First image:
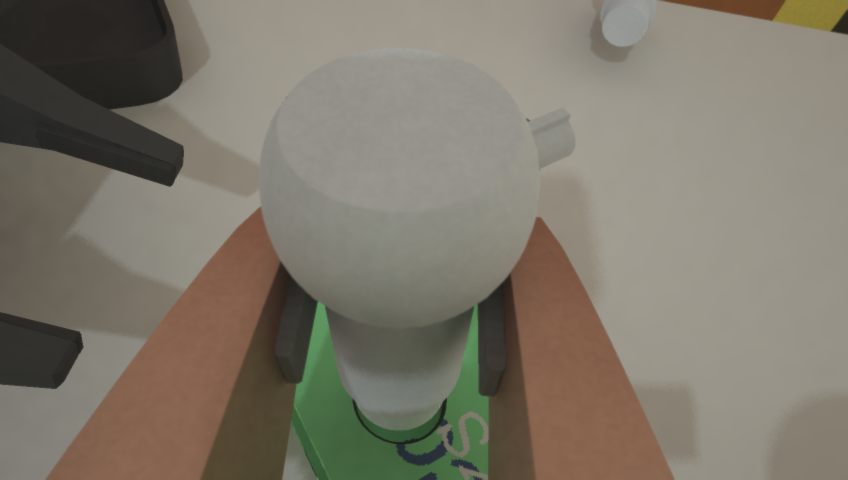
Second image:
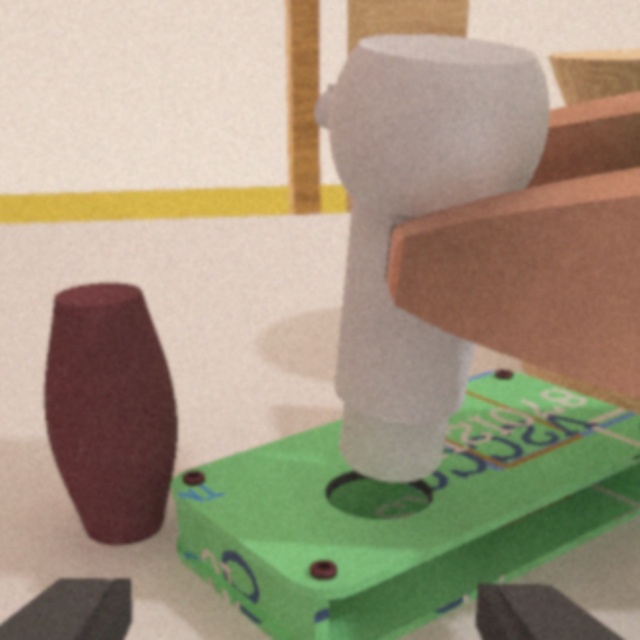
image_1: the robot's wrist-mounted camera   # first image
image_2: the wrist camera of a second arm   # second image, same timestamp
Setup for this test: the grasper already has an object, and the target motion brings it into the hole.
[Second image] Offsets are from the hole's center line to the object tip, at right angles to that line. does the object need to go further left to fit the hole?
yes
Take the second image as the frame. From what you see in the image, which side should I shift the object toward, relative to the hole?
The left
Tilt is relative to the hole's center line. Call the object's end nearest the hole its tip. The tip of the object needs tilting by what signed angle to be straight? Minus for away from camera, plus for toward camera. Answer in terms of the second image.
+6°
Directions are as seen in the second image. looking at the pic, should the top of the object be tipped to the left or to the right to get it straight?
left
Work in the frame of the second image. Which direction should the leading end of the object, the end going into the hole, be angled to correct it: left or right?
right
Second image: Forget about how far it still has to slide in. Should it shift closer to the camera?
No
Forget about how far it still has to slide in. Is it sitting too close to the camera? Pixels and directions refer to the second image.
Yes
